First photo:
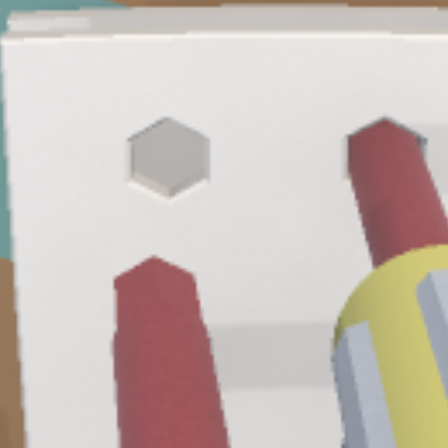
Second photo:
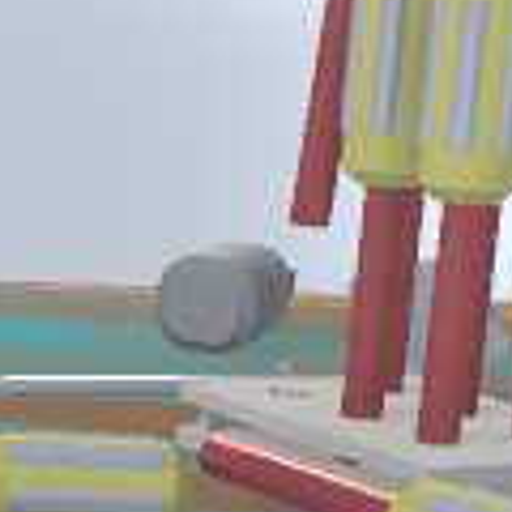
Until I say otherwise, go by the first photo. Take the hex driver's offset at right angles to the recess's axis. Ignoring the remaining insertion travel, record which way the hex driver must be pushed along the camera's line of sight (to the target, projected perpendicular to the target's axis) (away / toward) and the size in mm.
Toward, 1 mm

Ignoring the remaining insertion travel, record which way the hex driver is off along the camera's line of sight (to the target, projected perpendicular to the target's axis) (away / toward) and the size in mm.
Away, 1 mm

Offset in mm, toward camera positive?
-1 mm

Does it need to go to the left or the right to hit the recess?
right

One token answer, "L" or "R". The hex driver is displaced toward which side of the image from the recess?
L

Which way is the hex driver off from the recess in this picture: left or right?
left

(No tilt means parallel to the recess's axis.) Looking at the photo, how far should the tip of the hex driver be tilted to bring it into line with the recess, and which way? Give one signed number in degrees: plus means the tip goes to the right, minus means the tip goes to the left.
4°

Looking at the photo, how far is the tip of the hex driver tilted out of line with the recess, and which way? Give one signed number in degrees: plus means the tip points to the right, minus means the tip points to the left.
-4°
